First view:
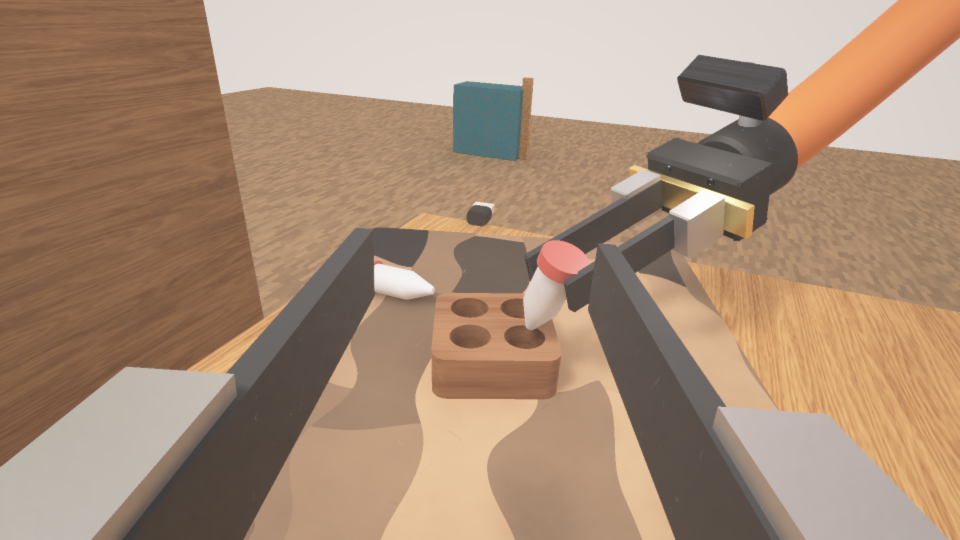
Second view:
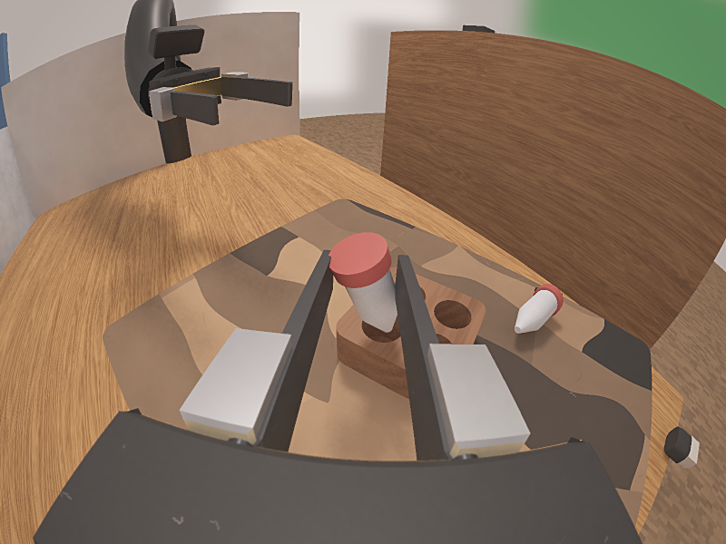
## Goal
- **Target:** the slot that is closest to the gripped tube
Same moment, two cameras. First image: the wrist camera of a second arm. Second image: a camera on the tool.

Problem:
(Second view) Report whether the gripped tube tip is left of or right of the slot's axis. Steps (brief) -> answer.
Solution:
Leading end at (387, 328), slot at (382, 325)
Gap along the axis ≈ 4.5 mm
Pushed straight in, it lands at (386, 332)
Its miss has a component of 5.0 px right
Scale that way ≈ 1.59 px/mm
Offset = 5.0 / 1.59 = 3.1 mm
Final answer: Right

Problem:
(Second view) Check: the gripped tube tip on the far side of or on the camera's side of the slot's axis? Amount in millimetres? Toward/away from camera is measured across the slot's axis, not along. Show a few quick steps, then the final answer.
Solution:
The second view: leading end at (387, 328), slot at (382, 325)
The first view: leading end at (529, 326), slot at (524, 336)
Let g be the gap along the axis, d the offset away from the second view's camera, and s the offset to the right in the second view
s ≈ 3.2 mm
In the second view it looks -1.1 mm out along the axis: 0.65 g + 0.76 d - 0.01 s = -1.1
In the first view it looks 6.8 mm out along the axis: 0.83 g - 0.29 d + 0.48 s = 6.8
Solving: g = 4.5 mm, d = -5.3 mm
Final answer: Camera's side, 5.3 mm

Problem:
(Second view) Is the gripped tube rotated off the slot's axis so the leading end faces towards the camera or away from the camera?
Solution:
Away

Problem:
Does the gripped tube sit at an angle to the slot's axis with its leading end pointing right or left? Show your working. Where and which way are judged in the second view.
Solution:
Leading end at (387, 328)
50 mm back along its center line: (364, 270)
If it were straight, that would be at (397, 263)
The difference has a component of 31.8 px left
At about 2.03 px/mm, that's 31.8 / 2.03 = 15.7 mm
Its top leans asin(15.7 / 50) = 18° that way, so its leading end points right
Final answer: Right
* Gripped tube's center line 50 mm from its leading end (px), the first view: (557, 272)
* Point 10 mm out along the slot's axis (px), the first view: (525, 323)
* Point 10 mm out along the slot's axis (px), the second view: (384, 315)
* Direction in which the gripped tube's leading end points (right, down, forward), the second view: [0.29, 0.70, 0.66]
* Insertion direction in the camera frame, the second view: [-0.05, 0.77, 0.63]
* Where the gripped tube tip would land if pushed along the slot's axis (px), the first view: (529, 332)

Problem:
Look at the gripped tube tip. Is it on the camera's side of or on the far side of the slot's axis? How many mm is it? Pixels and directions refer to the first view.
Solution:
Far side, 5.5 mm

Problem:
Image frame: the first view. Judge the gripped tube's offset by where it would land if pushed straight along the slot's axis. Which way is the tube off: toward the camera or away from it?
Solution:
Away from the camera, 5.5 mm.

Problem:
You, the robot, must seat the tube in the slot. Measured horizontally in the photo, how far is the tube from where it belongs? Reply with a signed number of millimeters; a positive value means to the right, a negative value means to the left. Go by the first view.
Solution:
+2.9 mm

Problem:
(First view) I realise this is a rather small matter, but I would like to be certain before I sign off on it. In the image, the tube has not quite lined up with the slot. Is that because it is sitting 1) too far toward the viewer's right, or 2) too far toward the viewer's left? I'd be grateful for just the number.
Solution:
1
